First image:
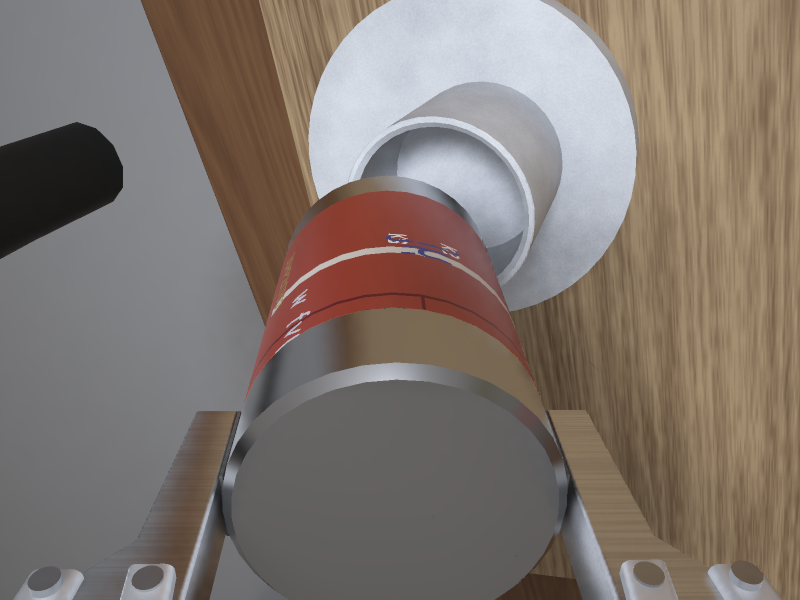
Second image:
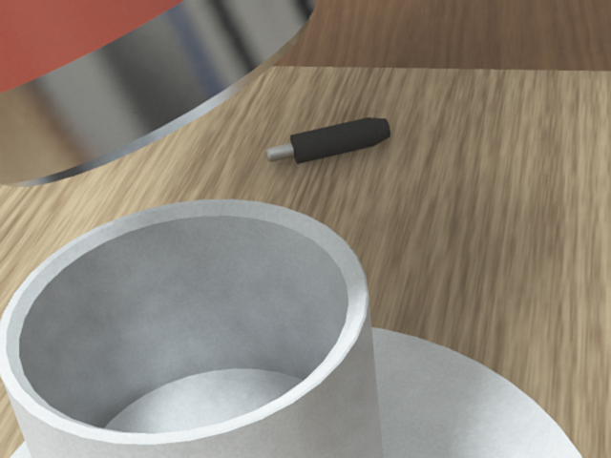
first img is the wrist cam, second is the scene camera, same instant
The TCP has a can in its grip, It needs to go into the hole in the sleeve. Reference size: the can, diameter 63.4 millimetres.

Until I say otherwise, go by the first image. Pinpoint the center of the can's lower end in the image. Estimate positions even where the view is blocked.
(386, 271)
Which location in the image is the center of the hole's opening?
(435, 216)
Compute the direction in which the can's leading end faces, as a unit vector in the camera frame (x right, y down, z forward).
[-0.02, -0.46, 0.89]
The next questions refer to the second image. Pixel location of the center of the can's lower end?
(152, 89)
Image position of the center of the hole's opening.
(182, 303)
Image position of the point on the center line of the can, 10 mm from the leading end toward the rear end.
(123, 37)
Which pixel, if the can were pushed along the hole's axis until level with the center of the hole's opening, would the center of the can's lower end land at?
(197, 298)
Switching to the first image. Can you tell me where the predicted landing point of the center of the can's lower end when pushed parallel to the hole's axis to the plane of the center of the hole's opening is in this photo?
(430, 221)
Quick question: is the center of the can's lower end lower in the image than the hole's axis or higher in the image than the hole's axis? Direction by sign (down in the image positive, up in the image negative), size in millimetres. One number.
2.3
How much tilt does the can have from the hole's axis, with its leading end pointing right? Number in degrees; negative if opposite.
-21.4
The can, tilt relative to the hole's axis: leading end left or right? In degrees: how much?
21.4° left
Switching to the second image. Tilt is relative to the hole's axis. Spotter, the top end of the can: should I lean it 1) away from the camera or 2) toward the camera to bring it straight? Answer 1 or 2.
2
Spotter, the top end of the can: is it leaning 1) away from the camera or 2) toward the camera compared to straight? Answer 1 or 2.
1
